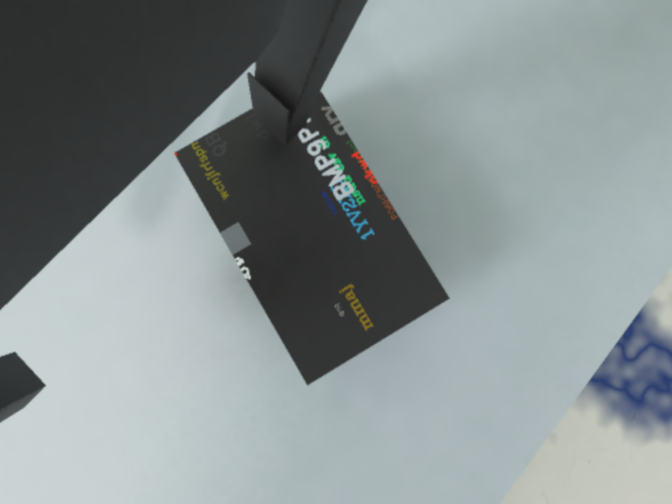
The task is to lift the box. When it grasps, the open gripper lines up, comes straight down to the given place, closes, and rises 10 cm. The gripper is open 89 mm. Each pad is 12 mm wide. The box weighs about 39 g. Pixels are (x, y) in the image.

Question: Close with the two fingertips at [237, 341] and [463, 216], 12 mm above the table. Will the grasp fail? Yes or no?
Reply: No
